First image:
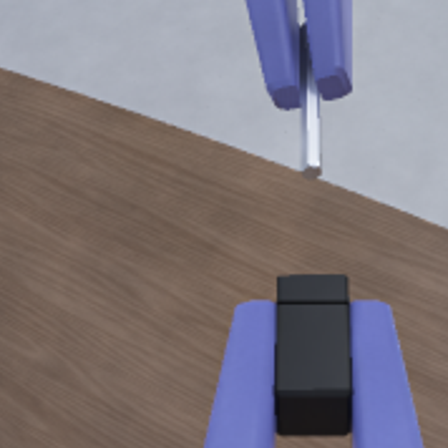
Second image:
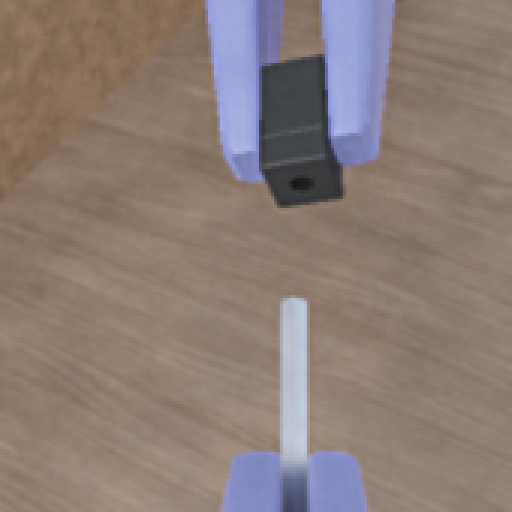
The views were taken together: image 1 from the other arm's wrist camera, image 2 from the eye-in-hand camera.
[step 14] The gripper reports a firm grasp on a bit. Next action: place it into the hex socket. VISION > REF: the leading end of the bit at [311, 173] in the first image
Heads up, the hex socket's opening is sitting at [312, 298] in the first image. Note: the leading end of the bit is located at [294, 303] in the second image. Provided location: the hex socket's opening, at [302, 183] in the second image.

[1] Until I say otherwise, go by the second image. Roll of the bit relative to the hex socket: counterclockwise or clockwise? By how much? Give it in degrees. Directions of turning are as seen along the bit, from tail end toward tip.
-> Can't tell exactly from this view: probably between 29° clockwise and 5° counterclockwise. I'd look again from closer, or from another side.
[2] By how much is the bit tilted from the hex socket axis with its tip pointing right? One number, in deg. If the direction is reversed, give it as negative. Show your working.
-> Tip at [294, 303]
30 mm back along its center line: [294, 493]
If it were straight, that would be at [293, 493]
The difference has a component of 1.3 px right
At about 7.41 px/mm, that's 1.3 / 7.41 = 0.2 mm
Its tail end leans asin(0.2 / 30) = 0° that way
So: 0
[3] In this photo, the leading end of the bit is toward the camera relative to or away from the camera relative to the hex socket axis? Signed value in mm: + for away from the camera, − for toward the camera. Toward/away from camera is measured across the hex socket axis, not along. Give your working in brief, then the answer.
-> The second image: tip at [294, 303], hex socket at [302, 183]
The first image: tip at [311, 173], hex socket at [312, 298]
Let g be the gap along the axis, d the offset away from the second image's camera, and s the offset to the right in the second image
s ≈ -1.3 mm
In the second image it looks 17.6 mm out along the axis: 0.78 g + 0.62 d = 17.6
In the first image it looks 23.1 mm out along the axis: 0.75 g - 0.64 d - 0.18 s = 23.1
Solving: g = 26.4 mm, d = -4.8 mm
So: -4.8
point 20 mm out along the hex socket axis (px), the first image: [312, 216]
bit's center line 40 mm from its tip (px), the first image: [309, 57]
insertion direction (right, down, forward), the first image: [-0.01, 0.79, -0.62]
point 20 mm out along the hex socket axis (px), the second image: [302, 284]
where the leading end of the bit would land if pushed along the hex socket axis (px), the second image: [294, 164]
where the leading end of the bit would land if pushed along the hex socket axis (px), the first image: [312, 277]
